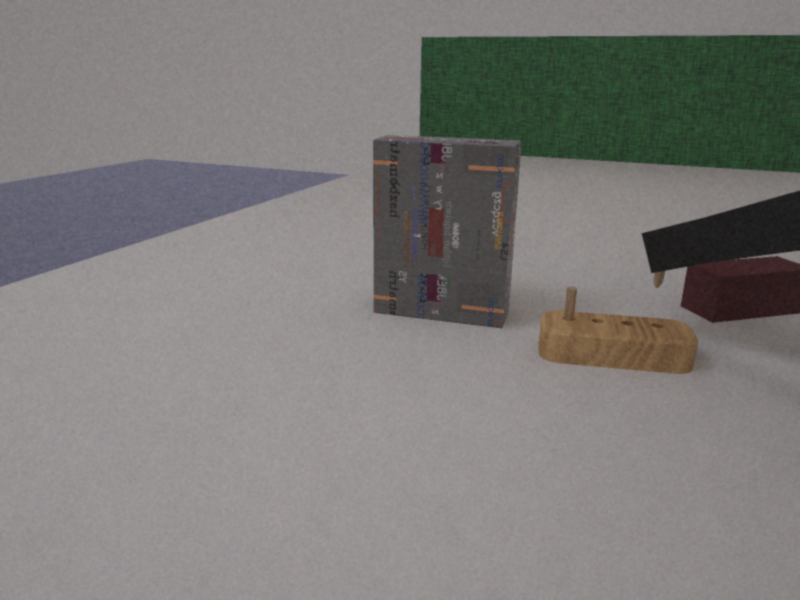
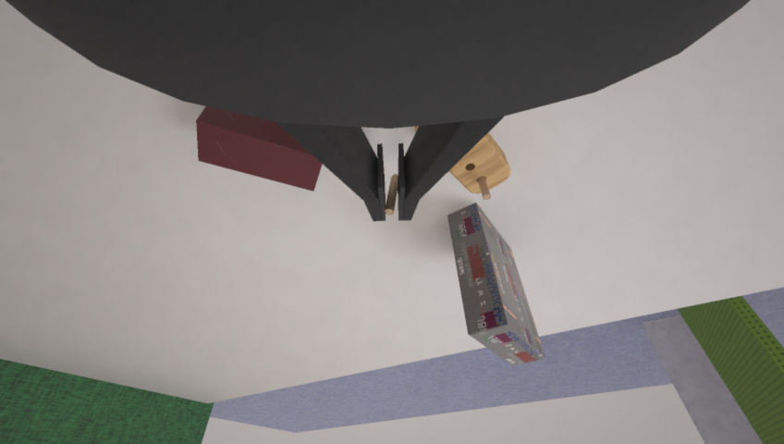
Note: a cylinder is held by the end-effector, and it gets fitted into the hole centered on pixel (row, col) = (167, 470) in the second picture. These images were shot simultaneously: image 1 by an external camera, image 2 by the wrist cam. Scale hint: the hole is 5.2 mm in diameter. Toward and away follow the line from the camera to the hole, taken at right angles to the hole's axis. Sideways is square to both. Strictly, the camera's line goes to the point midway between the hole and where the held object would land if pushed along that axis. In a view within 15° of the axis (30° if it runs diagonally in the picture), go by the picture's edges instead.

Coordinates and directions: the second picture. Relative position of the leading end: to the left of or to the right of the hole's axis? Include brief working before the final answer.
Leading end at (395, 174), hole at (470, 167)
Gap along the axis ≈ 7.5 mm
Pushed straight in, it lands at (395, 165)
Its miss has a component of 73.7 px left
Scale that way ≈ 1.88 px/mm
Offset = 73.7 / 1.88 = 39.2 mm
So: Left

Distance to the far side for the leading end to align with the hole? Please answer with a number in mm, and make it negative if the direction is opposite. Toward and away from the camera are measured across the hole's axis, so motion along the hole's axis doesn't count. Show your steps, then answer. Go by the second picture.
The second picture: leading end at (395, 174), hole at (470, 167)
The first picture: leading end at (656, 287), hole at (597, 320)
Let g be the gap along the axis, d the offset away from the second picture's camera, and s the offset to the right in the second picture
s ≈ -39.1 mm
In the second picture it looks -7.3 mm out along the axis: 0.66 g + 0.74 d + 0.12 s = -7.3
In the first picture it looks 23.7 mm across the axis (right is positive): -0.93 d - 0.36 s = 23.7
Solving: g = 7.7 mm, d = -10.3 mm
So: 10.3

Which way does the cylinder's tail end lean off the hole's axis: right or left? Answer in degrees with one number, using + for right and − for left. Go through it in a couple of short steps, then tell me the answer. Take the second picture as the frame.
Leading end at (395, 174)
20 mm back along its center line: (390, 202)
If it were straight, that would be at (396, 202)
The difference has a component of 5.8 px left
At about 2.07 px/mm, that's 5.8 / 2.07 = 2.8 mm
Its tail end leans asin(2.8 / 20) = 8° that way, so its leading end points right
So: -8
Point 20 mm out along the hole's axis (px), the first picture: (603, 276)
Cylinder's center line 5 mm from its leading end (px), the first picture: (658, 277)
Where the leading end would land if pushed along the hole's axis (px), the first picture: (654, 302)

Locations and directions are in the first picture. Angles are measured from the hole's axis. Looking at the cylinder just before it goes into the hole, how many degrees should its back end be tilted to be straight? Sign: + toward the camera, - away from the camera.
+7°

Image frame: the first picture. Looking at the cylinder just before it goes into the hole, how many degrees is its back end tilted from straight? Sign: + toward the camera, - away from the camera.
-7°

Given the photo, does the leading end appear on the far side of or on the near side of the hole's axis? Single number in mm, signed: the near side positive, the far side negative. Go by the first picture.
-33.7

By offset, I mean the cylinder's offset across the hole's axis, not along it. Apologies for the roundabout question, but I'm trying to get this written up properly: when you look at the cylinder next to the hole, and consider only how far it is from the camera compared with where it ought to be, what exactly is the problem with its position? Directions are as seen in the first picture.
It's too far from the camera
